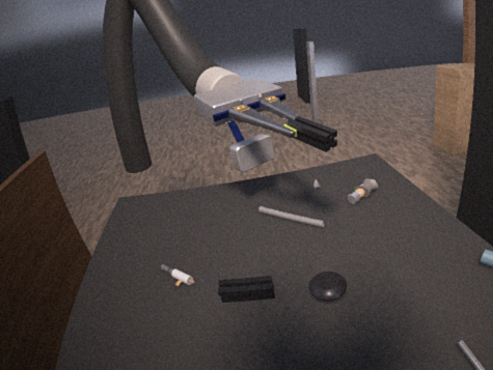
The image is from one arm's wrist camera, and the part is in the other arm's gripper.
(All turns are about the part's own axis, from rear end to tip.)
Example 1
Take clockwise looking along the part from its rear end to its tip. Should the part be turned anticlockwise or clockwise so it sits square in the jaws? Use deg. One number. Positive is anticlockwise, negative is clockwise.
+3

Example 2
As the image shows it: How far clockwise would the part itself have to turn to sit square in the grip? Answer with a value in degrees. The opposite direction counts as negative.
+3
